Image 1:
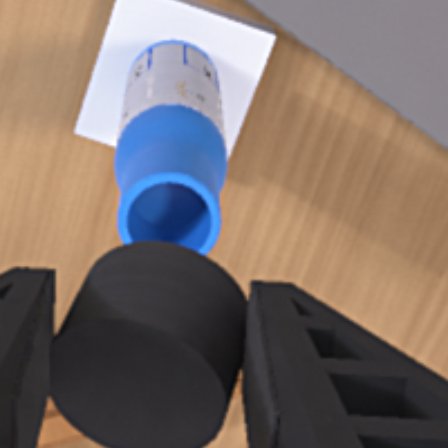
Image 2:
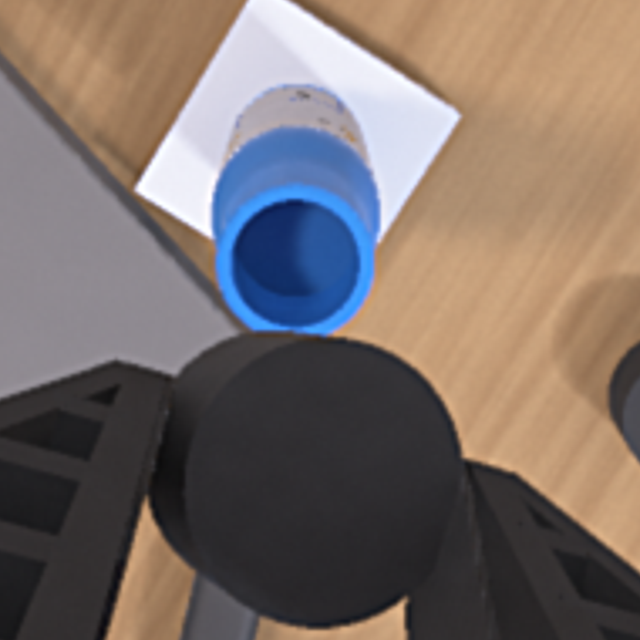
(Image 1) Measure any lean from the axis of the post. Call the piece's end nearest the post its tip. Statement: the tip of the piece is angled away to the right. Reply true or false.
true

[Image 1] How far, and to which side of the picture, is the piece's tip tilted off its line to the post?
14° to the right

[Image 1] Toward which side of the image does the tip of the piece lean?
Right

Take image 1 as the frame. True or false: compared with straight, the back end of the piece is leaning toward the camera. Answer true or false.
false

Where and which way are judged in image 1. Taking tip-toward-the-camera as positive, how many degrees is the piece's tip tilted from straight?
15 degrees

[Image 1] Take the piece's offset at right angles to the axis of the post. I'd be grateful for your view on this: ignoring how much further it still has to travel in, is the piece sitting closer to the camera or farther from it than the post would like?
closer
